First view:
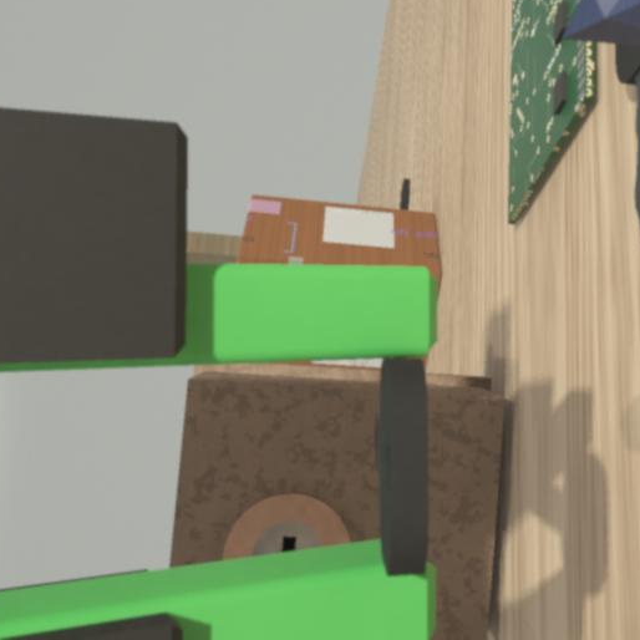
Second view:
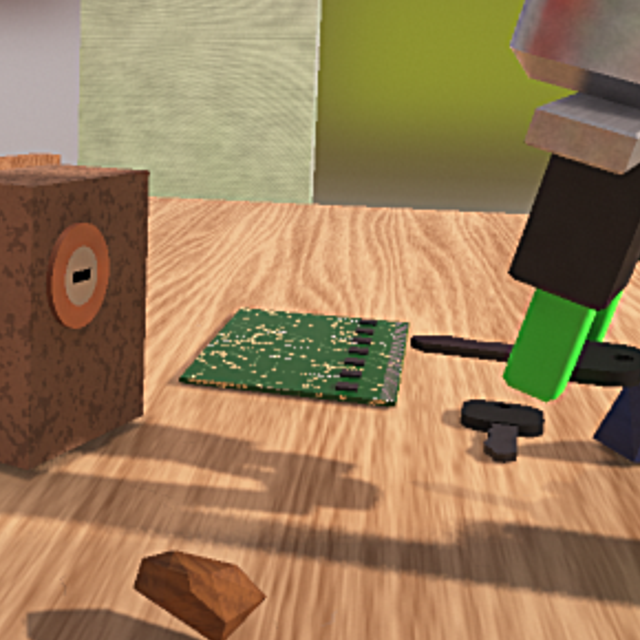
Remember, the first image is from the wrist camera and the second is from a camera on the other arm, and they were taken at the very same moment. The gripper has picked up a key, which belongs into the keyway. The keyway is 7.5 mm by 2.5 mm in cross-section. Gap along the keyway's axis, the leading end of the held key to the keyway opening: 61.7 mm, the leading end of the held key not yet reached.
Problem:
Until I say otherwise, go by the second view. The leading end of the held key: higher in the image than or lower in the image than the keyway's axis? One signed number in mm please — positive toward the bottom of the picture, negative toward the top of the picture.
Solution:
+3.5
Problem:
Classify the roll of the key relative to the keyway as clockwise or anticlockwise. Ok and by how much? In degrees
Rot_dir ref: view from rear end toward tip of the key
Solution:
Anticlockwise, 5 degrees
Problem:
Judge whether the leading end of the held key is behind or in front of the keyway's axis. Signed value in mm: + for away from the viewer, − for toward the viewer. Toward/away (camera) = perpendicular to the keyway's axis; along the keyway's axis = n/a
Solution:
+32.0
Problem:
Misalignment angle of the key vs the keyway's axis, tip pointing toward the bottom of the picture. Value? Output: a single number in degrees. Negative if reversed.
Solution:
+2
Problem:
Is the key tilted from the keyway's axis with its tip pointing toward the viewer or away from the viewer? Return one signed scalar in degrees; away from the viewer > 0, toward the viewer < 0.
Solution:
-3
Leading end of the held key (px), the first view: (382, 435)
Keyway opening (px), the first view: (287, 556)
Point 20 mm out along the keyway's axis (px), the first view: (284, 587)
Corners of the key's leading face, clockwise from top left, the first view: (374, 427), (390, 427), (390, 444), (374, 444)
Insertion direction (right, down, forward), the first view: [-0.23, 0.05, 0.97]
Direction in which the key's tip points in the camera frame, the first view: [-0.21, 0.11, 0.97]
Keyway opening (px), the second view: (81, 275)
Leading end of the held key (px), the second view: (411, 341)
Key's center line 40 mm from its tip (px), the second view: (633, 367)
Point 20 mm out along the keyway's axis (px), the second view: (163, 287)
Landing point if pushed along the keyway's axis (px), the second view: (149, 301)
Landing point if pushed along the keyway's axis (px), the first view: (359, 395)
